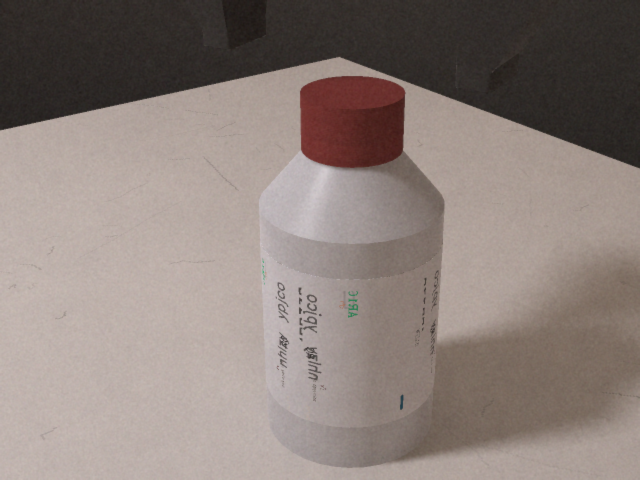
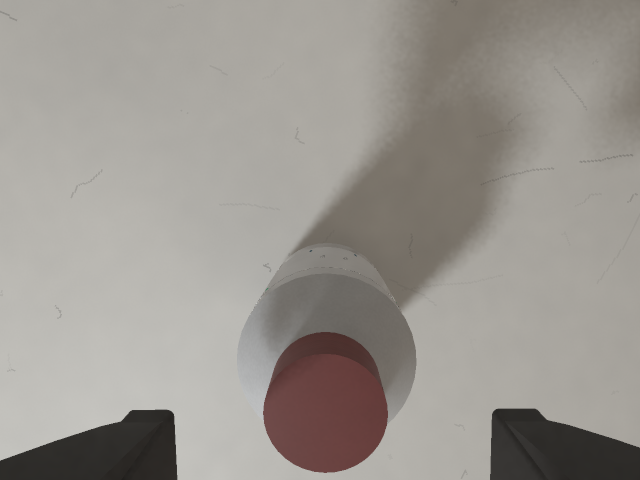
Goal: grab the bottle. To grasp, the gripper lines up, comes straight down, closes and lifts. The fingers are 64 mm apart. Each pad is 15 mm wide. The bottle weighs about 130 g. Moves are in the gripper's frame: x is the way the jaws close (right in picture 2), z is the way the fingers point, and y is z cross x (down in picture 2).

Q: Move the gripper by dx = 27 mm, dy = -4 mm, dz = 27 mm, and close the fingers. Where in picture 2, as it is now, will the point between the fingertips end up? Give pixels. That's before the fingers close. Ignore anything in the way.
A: (436, 379)

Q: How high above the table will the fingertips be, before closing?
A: 89 mm

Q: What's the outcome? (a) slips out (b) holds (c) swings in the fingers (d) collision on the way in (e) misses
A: d

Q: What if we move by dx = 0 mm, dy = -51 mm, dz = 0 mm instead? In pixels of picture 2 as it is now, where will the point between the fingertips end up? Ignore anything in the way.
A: (329, 198)

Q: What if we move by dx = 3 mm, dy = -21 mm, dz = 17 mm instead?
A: (342, 327)

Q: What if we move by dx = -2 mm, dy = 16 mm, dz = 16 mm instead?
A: (322, 475)
